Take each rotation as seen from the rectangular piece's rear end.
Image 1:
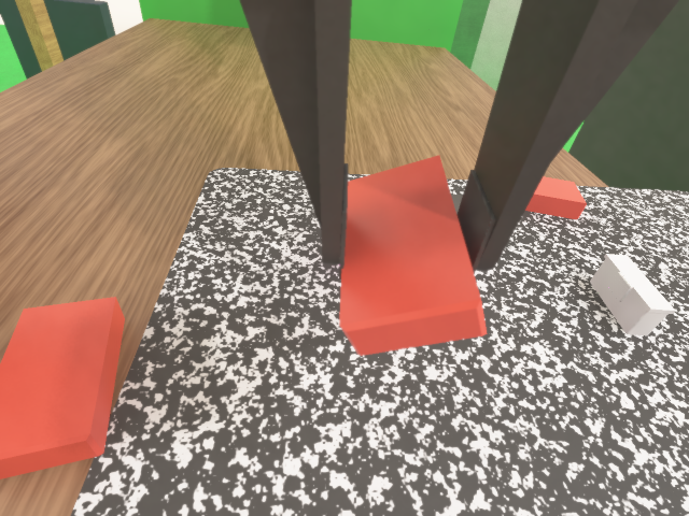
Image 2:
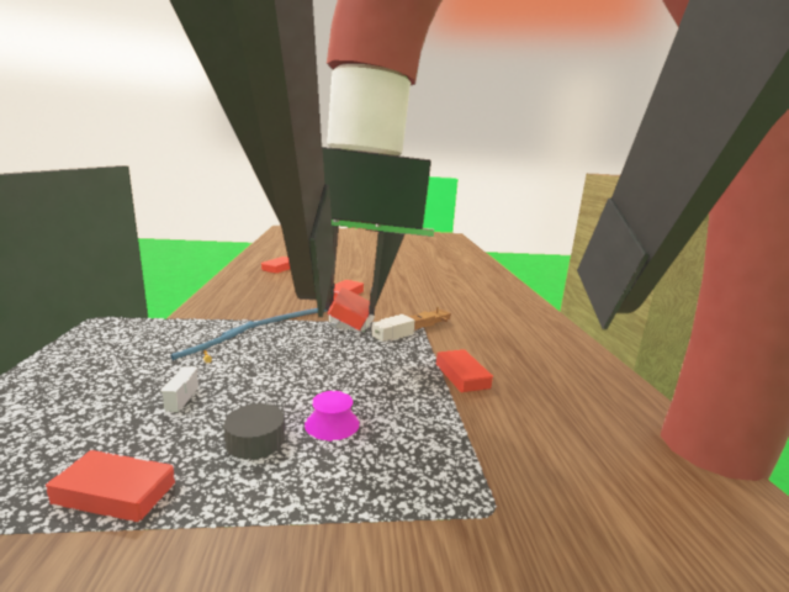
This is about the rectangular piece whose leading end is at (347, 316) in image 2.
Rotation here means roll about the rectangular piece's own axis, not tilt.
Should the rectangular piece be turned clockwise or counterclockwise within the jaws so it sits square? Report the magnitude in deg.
22 degrees clockwise

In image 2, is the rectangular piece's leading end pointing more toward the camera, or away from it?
toward
